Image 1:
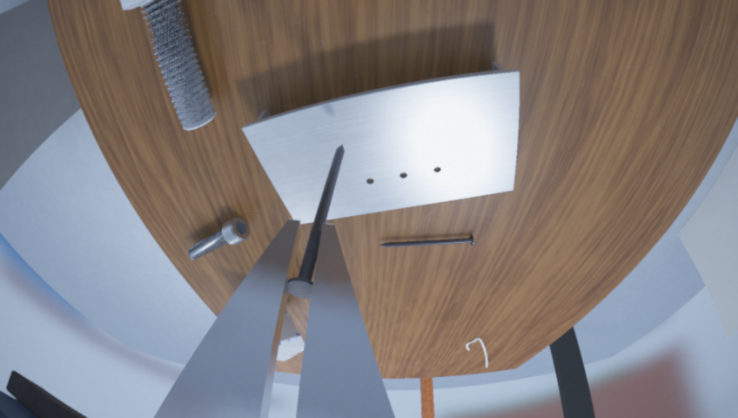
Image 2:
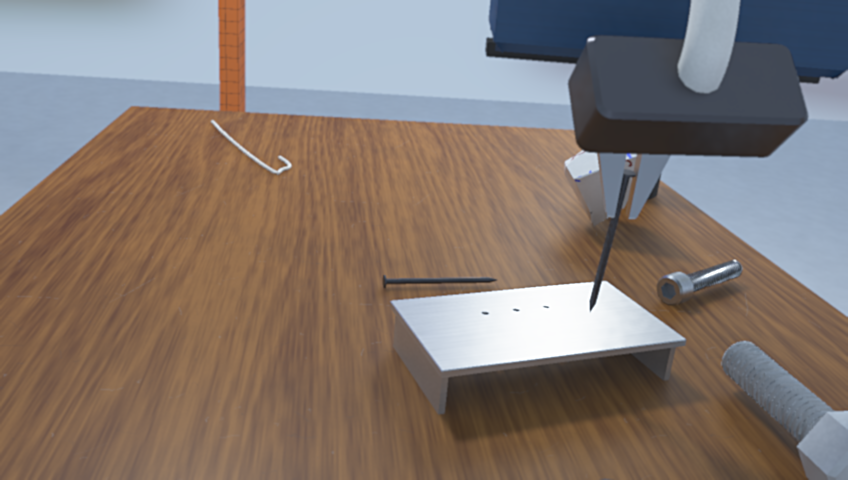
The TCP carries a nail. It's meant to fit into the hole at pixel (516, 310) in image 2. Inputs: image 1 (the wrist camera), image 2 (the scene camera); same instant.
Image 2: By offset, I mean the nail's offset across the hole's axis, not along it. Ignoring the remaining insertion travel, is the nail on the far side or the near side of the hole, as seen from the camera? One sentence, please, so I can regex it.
It is on the near side.
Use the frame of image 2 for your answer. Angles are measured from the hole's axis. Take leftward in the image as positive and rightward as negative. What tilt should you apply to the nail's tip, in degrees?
-4°
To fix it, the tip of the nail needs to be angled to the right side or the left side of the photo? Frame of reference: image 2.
It needs to be angled to the right side.
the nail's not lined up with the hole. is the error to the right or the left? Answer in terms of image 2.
to the right
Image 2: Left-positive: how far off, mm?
-34.9 mm
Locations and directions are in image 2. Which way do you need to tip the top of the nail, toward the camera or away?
away
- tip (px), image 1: x=342, y=144
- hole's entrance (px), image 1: x=403, y=175
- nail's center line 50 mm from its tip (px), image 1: x=317, y=230
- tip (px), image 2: x=589, y=312
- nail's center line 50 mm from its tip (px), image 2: x=615, y=215
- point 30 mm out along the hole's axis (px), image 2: x=523, y=254
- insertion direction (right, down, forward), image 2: [-0.08, 0.93, 0.36]
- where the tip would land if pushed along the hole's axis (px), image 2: x=586, y=334
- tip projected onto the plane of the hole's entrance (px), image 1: x=344, y=130
